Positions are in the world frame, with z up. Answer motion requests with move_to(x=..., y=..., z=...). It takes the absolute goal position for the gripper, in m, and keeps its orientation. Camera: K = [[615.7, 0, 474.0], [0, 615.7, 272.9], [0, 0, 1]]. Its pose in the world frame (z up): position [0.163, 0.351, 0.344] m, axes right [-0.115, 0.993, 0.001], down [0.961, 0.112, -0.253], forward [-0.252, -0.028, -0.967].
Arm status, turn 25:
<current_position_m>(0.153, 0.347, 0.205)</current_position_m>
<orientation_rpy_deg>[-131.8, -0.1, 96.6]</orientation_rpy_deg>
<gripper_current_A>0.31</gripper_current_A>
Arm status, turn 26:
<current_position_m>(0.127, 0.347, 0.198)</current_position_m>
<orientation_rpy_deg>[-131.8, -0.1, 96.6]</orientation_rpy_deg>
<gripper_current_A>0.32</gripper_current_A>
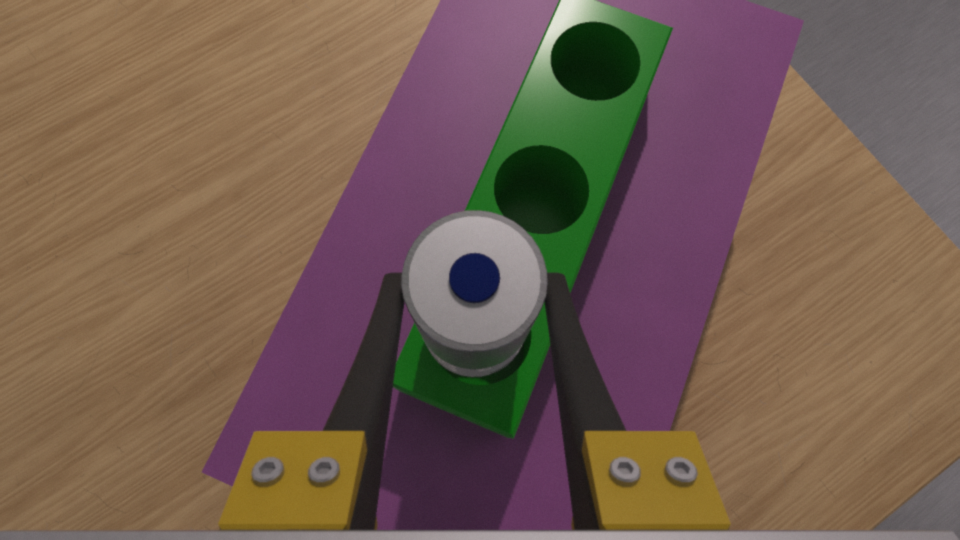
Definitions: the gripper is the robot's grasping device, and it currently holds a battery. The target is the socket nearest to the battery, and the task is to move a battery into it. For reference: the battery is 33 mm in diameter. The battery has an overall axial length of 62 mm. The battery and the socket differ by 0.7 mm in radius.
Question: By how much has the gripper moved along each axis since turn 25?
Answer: (-0.026, 0.000, -0.007)
